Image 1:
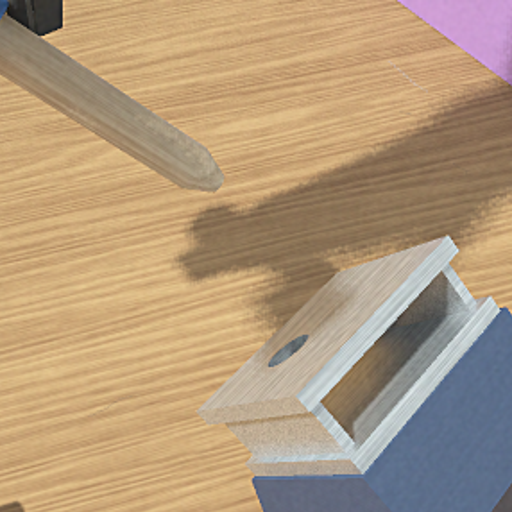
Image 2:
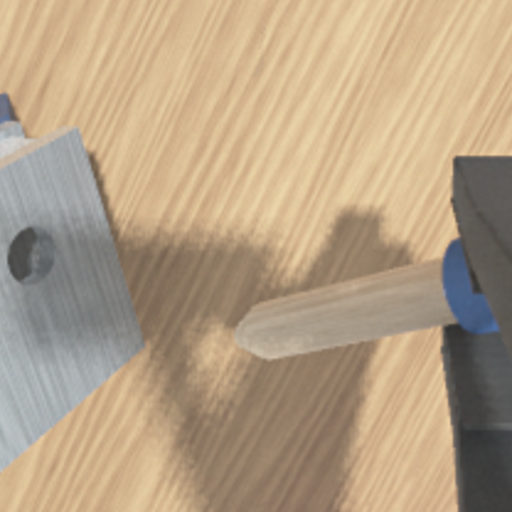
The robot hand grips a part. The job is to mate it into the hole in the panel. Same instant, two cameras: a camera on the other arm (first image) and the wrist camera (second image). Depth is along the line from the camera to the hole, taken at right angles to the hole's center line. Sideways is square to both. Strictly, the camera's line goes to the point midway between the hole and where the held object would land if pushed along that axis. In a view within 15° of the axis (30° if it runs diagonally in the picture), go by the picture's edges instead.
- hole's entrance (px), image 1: (288, 350)
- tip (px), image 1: (219, 184)
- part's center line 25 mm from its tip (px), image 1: (123, 122)
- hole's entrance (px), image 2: (32, 255)
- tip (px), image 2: (242, 336)
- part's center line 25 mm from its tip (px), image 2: (333, 315)
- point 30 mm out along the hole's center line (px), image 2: (141, 276)
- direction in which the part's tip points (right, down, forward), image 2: [-0.76, 0.23, 0.61]
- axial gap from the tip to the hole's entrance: 37.3 mm
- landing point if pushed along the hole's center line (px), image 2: (111, 307)
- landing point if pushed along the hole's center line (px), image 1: (314, 302)

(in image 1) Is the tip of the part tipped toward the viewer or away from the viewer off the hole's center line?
away

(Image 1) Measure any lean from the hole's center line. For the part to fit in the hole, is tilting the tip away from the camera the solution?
No

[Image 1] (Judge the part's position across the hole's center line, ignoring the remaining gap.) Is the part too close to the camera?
No.

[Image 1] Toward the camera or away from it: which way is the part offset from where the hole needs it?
Away

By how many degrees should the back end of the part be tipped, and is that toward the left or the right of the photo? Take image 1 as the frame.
19.7°, toward the right.

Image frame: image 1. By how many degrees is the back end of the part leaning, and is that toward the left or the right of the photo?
19.7°, toward the left.

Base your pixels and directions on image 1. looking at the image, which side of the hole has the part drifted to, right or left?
right

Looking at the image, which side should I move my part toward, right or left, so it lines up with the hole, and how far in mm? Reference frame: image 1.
Left, 12.6 mm
